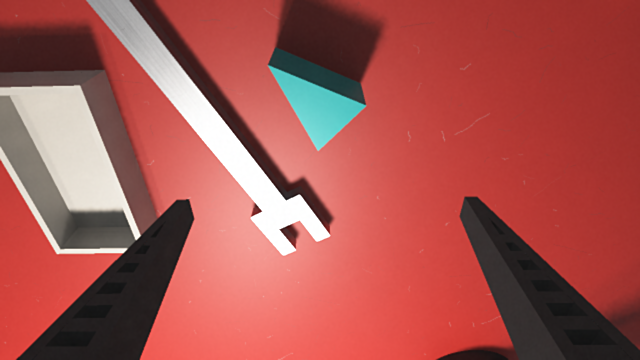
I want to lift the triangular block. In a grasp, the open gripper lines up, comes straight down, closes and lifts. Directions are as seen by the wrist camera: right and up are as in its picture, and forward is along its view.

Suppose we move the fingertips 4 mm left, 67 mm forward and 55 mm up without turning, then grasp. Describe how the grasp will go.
It's held firmly, and lifts cleanly.
